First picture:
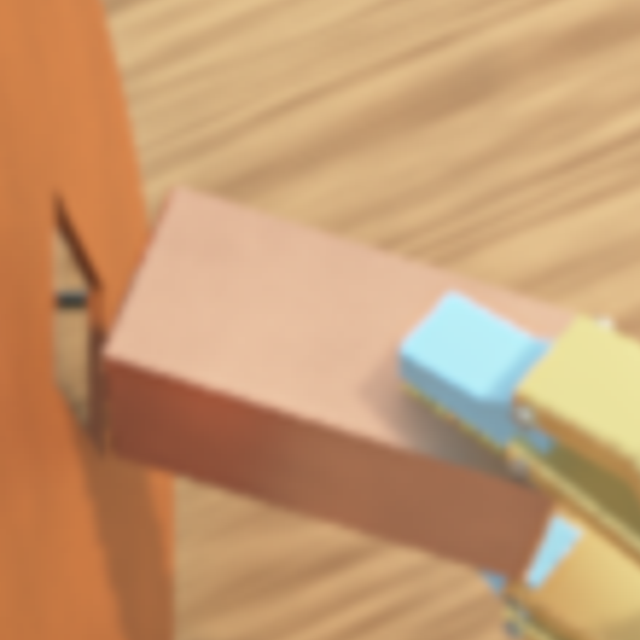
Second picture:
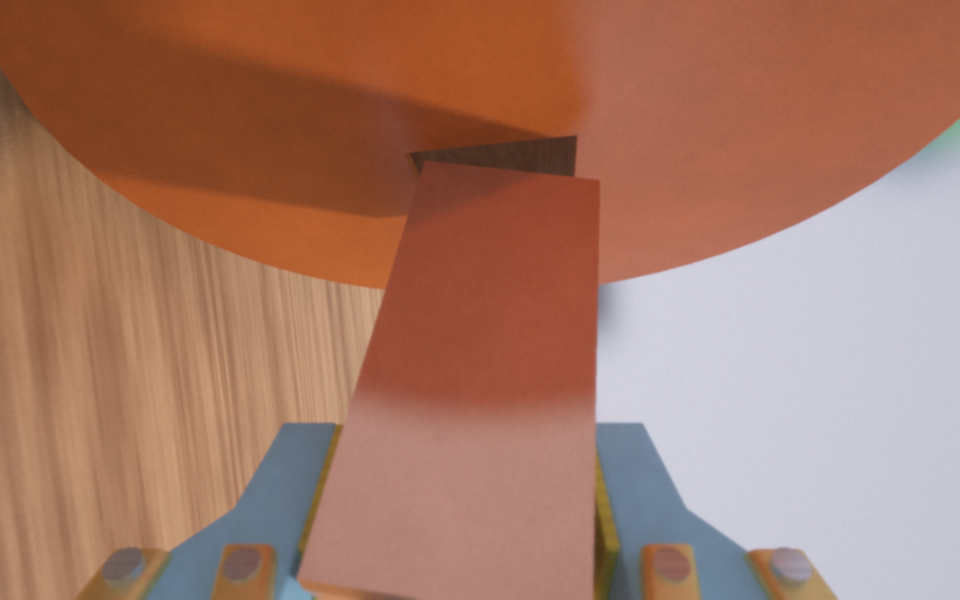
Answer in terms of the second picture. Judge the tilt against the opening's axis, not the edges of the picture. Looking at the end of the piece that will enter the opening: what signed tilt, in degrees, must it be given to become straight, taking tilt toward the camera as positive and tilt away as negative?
19°

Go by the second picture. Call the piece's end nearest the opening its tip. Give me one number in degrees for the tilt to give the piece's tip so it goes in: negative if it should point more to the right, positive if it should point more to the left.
+9°

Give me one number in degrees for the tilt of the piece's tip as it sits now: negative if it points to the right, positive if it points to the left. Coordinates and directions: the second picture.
-9°

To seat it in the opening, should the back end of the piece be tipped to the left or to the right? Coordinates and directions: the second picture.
right

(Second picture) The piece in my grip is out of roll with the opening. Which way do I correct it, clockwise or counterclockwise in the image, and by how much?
Counterclockwise, by 8°.

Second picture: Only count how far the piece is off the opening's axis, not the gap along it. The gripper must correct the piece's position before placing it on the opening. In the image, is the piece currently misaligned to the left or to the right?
To the right

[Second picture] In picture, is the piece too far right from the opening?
Yes

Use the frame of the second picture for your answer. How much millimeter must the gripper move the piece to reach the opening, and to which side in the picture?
1.7 mm to the left
